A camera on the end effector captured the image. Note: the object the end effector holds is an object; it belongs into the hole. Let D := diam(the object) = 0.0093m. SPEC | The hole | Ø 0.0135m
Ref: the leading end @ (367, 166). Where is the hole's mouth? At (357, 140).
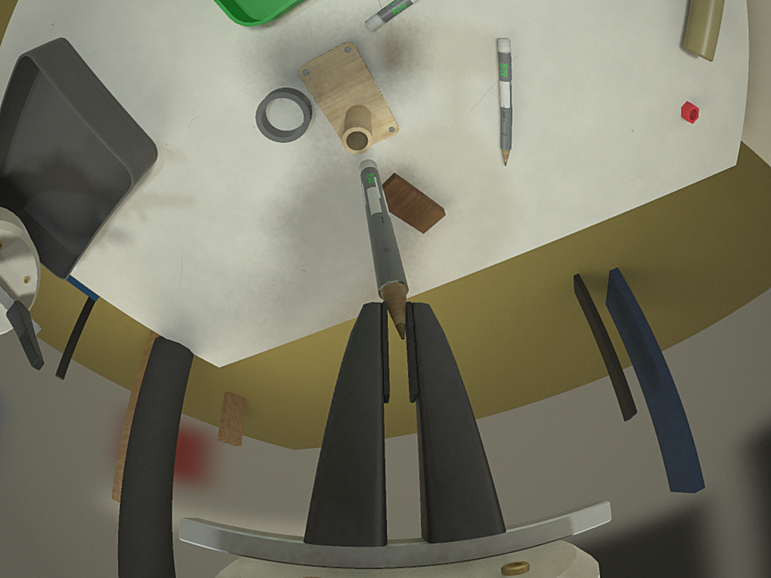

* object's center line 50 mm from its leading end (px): (378, 217)
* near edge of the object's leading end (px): (367, 160)
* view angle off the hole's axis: 24°
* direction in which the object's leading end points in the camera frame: [-0.13, -0.72, 0.69]
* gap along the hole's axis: 33.2 mm
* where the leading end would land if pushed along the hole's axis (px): (367, 141)
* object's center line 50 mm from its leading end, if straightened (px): (369, 225)
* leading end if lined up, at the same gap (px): (356, 166)

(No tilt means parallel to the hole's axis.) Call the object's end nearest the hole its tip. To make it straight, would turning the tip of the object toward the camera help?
Yes

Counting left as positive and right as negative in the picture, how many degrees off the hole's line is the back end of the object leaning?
-4°

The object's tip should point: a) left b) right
b

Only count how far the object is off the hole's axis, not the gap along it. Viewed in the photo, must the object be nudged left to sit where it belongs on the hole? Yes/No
Yes
